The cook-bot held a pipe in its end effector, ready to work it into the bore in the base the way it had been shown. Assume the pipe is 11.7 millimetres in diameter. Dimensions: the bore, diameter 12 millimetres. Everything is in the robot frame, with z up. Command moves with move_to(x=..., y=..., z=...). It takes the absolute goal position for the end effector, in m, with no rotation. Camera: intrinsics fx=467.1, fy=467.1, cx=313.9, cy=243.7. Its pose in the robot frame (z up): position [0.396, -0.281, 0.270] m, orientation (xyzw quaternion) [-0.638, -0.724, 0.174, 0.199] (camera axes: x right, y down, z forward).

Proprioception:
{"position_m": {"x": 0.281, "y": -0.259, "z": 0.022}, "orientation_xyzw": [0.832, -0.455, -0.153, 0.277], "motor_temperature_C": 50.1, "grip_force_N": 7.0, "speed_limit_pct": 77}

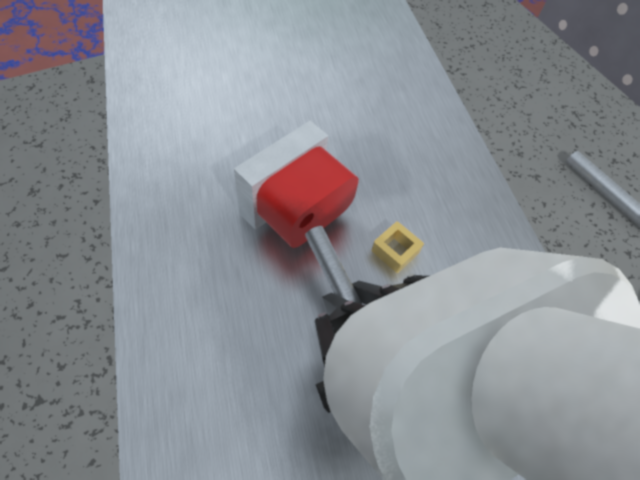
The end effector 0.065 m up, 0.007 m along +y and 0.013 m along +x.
move_to(x=0.294, y=-0.252, z=0.087)
